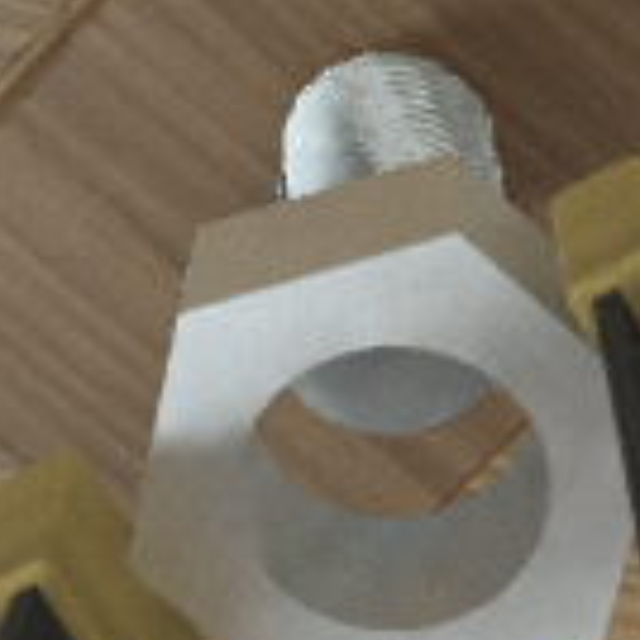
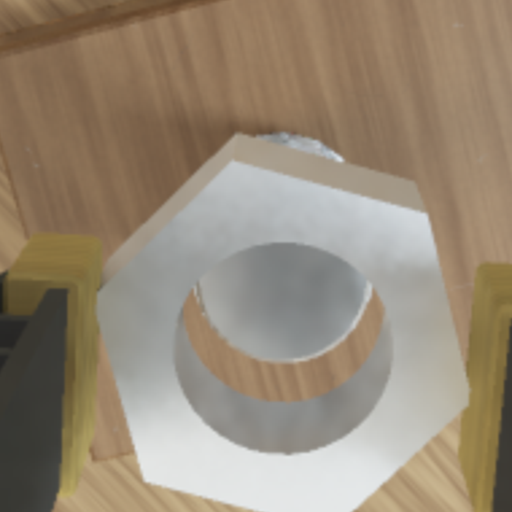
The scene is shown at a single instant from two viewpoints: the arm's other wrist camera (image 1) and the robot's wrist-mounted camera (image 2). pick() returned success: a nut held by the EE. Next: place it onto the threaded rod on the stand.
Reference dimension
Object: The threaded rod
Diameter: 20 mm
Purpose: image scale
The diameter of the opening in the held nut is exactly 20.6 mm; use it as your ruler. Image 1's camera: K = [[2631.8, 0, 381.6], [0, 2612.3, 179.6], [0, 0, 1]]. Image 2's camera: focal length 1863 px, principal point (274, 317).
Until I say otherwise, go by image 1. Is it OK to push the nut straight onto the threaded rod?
Yes. It's lined up and straight, so guide it straight on.
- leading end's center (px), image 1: (392, 388)
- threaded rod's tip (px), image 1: (392, 325)
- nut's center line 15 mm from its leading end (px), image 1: (393, 478)
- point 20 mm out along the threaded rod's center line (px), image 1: (392, 433)
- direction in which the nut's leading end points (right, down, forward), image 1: [0.00, -0.32, 0.95]
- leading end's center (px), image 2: (283, 306)
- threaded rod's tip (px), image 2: (282, 279)
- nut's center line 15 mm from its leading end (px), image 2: (283, 344)
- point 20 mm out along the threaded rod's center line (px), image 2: (282, 326)
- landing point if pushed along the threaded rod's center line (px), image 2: (283, 279)
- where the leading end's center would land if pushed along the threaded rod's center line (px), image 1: (392, 326)
